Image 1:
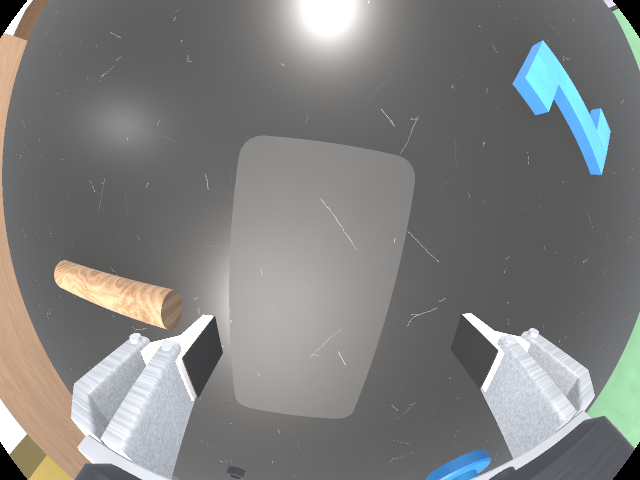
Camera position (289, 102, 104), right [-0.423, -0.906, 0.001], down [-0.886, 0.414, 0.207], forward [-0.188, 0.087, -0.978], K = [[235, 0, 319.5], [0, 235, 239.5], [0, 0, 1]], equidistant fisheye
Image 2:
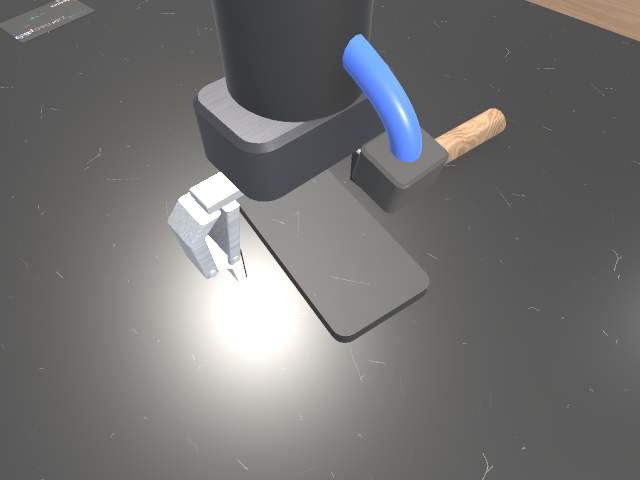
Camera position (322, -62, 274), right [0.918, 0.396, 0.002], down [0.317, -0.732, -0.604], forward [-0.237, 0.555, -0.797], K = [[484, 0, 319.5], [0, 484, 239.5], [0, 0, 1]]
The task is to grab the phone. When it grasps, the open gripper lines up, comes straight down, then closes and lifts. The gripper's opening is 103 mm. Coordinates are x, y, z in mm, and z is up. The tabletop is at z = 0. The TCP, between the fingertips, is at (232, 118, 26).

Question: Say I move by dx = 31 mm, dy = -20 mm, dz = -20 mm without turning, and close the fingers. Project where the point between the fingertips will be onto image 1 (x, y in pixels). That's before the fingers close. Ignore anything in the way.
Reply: (352, 242)

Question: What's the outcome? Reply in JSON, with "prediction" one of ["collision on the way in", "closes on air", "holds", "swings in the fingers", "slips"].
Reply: {"prediction": "collision on the way in"}

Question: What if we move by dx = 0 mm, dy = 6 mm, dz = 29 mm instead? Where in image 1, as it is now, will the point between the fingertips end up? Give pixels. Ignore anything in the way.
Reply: (331, 401)
